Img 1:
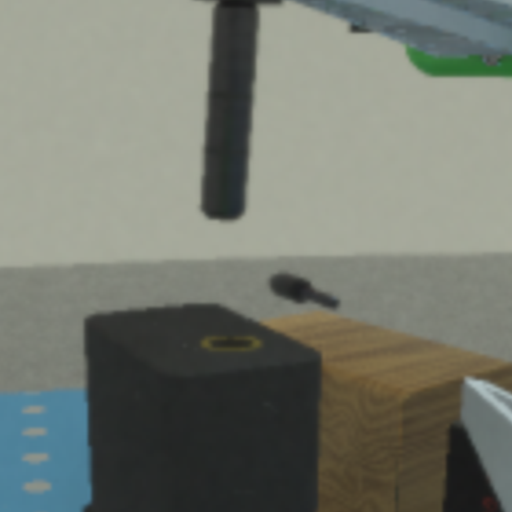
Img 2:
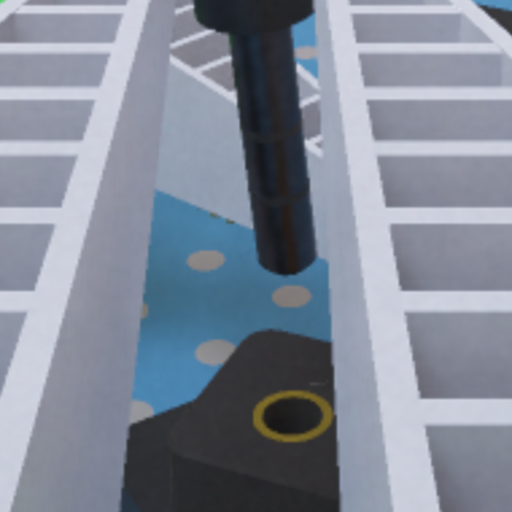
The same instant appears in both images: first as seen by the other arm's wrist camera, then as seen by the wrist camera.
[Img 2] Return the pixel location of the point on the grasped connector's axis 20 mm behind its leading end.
(267, 96)

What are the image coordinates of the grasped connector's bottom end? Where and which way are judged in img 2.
(288, 263)

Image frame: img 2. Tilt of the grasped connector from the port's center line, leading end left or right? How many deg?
3.5 degrees right

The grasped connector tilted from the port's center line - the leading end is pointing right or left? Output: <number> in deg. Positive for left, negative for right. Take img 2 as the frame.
-3.5

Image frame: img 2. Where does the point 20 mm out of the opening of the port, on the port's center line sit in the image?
(284, 256)

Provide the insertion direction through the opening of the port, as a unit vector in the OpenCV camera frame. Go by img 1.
[0.00, 0.95, 0.30]

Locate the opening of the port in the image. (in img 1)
(231, 343)

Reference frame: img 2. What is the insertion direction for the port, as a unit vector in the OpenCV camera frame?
[0.05, 0.94, 0.35]

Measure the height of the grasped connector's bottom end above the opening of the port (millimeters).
18

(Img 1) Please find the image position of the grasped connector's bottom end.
(222, 218)

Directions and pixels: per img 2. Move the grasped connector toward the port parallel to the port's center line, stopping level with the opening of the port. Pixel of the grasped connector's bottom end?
(295, 406)

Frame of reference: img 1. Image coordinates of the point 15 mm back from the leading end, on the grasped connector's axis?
(229, 110)

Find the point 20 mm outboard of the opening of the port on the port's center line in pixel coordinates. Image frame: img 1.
(231, 204)

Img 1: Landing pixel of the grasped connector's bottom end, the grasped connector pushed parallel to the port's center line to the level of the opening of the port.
(222, 344)

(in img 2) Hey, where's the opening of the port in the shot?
(292, 416)

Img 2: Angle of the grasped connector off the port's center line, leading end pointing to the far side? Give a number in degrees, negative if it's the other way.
+1.8

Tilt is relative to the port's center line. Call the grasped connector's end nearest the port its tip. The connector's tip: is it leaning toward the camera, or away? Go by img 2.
away

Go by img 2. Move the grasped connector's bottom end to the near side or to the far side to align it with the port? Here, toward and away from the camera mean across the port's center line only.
near side

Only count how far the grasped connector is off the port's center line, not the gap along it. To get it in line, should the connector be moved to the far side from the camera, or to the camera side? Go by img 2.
To the camera side, 2 mm.

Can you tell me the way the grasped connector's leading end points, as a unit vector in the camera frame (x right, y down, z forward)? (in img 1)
[-0.07, 0.95, 0.32]

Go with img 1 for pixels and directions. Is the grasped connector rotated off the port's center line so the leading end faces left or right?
left

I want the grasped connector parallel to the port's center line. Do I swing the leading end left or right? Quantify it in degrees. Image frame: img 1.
3.8 degrees right

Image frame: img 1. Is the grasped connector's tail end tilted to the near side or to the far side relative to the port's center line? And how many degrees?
0.8 degrees to the near side
